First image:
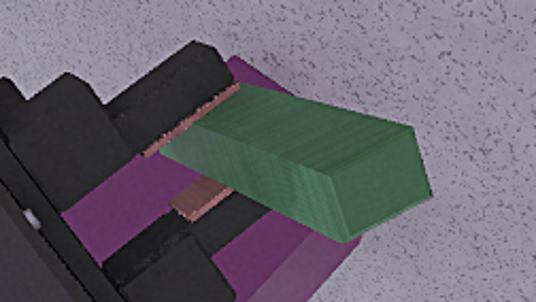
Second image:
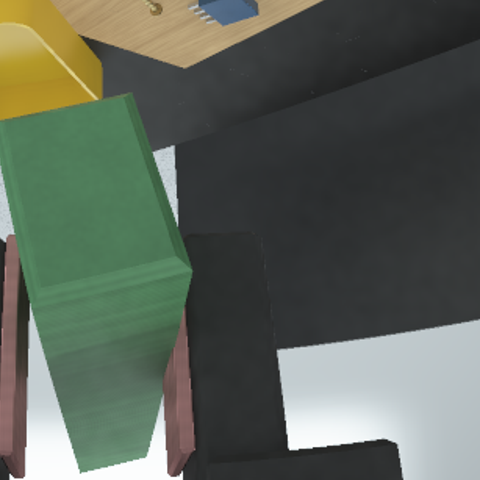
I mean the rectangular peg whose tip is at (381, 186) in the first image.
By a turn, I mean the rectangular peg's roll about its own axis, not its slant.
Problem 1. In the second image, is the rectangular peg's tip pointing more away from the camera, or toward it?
Away
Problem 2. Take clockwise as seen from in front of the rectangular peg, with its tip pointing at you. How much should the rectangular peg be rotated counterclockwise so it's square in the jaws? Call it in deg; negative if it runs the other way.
13
